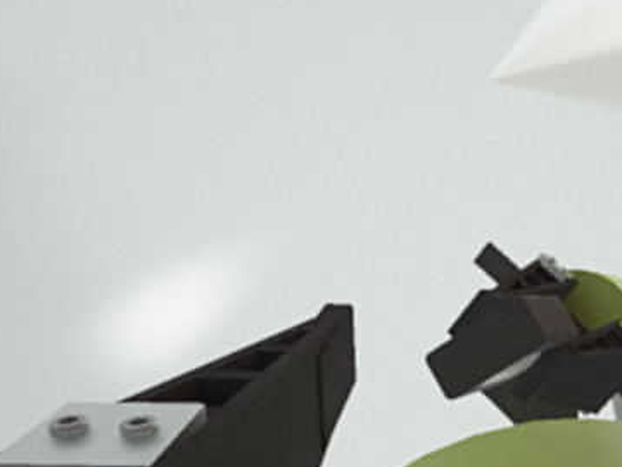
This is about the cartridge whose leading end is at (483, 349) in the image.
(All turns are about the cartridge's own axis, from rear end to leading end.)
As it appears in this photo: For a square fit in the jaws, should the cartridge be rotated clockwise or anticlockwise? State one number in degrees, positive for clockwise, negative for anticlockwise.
-17.7
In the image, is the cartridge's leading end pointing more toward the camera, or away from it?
toward
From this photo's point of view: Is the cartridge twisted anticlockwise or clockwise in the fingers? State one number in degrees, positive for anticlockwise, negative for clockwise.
-17.7
